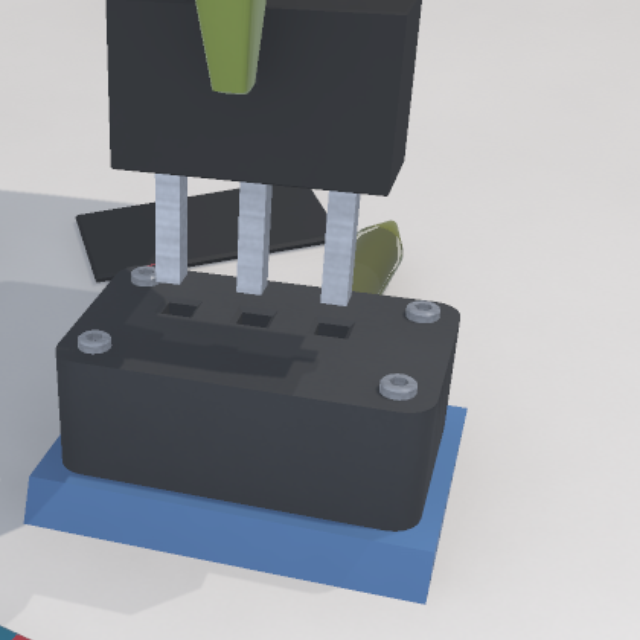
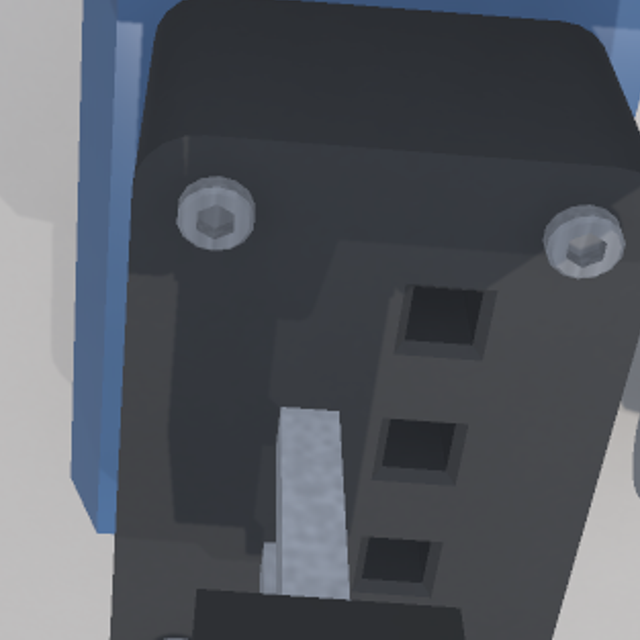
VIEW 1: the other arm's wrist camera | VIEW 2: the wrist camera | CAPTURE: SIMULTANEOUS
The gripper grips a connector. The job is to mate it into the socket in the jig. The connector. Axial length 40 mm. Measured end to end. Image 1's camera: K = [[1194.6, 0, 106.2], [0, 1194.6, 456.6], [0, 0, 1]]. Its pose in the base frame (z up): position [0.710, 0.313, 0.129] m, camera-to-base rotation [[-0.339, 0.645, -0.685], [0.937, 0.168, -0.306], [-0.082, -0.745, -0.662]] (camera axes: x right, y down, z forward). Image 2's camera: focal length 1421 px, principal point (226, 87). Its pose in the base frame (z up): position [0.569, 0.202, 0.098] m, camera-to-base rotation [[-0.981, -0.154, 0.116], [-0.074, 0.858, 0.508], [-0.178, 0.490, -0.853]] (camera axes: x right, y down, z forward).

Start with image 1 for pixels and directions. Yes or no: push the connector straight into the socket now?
No. Shift the connector 9.5 mm to the far side. Then push it straight in.
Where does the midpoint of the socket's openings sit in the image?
(253, 316)
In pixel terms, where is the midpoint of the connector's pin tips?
(251, 288)
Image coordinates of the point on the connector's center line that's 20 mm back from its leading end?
(257, 151)
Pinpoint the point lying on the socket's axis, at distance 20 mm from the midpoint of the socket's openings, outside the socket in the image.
(258, 191)
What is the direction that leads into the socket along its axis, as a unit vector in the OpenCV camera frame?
[0.03, 0.83, 0.55]
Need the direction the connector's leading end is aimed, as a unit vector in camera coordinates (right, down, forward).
[0.03, 0.83, 0.55]
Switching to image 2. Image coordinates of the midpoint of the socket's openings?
(419, 452)
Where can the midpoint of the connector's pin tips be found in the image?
(288, 563)
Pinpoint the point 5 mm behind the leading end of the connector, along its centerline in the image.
(289, 625)
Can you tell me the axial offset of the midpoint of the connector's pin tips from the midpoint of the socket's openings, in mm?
9.3
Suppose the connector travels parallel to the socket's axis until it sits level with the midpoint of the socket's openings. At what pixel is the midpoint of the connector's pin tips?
(287, 461)
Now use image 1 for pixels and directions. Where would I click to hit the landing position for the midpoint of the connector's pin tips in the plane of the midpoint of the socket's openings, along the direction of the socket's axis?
(249, 346)
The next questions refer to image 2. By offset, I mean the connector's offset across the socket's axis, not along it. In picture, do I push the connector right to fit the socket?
Yes
